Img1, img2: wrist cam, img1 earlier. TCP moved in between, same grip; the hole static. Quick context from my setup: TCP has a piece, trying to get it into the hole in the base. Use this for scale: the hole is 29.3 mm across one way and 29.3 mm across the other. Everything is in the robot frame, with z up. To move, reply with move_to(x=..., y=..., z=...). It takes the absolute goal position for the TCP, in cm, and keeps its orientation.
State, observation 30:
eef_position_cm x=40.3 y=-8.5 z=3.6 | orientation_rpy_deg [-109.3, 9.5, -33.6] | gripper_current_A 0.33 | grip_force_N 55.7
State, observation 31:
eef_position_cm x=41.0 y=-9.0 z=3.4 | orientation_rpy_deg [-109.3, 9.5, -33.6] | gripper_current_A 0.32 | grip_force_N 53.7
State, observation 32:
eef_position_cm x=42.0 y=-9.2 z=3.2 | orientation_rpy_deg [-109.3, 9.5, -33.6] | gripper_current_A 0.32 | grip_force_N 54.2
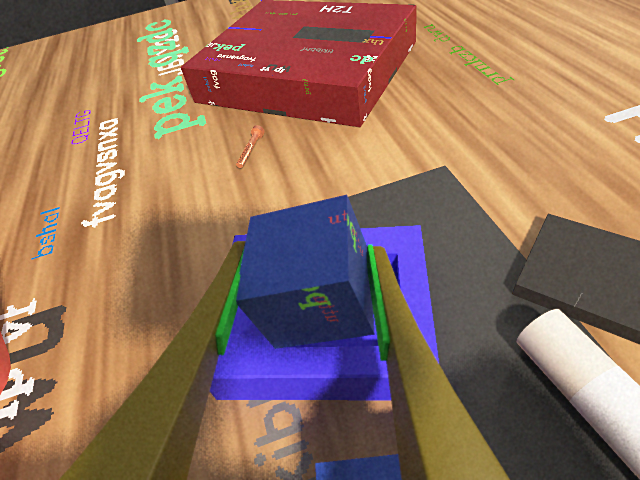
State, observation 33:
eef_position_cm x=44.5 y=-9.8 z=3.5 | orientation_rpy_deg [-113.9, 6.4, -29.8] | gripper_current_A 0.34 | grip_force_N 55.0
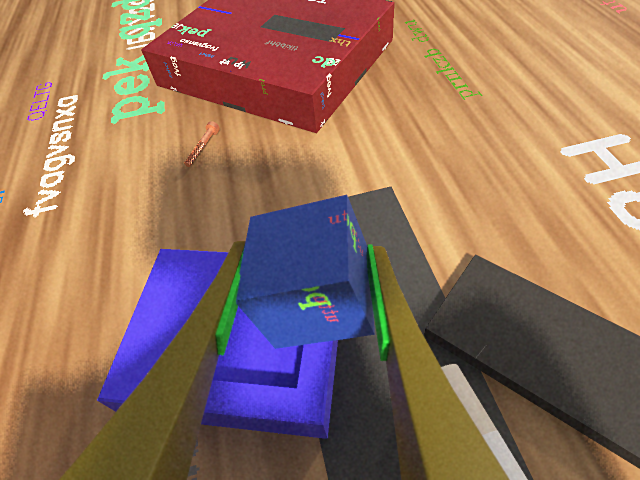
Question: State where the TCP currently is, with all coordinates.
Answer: x=44.5 y=-9.8 z=3.5
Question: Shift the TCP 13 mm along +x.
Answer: move_to(x=45.8, y=-9.8, z=3.5)
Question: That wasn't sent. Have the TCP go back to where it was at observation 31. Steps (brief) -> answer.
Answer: Now at x=44.5 y=-9.8 z=3.5
Move by x=-3.5 y=0.8 z=-0.1
x: 44.5 - 3.5 = 41.0
y: -9.8 + 0.8 = -9.0
z: 3.5 - 0.1 = 3.4
=> move_to(x=41.0, y=-9.0, z=3.4)
